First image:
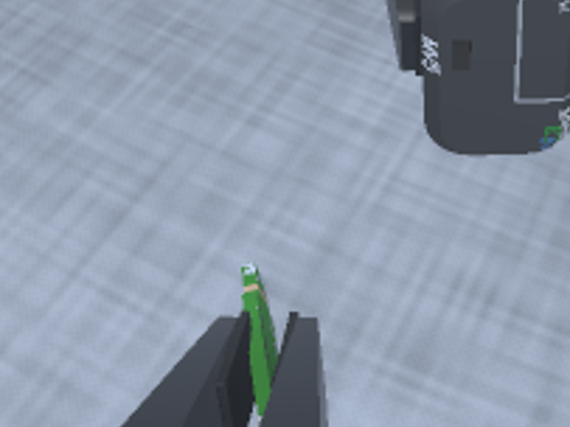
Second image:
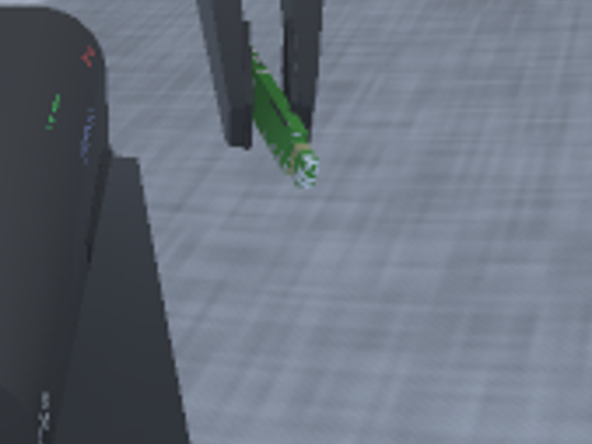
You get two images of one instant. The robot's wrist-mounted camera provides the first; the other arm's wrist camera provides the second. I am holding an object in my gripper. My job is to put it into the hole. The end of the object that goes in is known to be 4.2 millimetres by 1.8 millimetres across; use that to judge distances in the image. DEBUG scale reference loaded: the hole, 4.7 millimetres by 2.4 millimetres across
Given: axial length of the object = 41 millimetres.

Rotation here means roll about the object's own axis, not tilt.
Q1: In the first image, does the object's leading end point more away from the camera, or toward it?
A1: Away
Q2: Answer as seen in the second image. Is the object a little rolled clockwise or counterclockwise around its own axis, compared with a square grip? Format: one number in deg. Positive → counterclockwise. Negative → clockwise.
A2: -10.0
